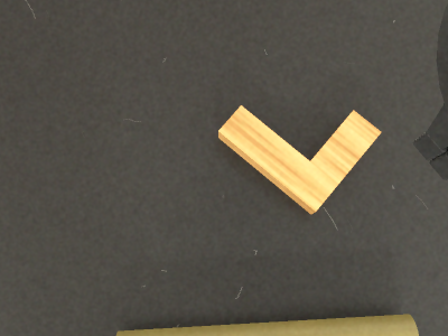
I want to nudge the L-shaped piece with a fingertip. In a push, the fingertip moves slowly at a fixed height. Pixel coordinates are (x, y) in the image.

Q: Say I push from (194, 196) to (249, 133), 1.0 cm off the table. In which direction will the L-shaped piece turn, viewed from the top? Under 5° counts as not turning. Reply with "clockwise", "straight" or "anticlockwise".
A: clockwise
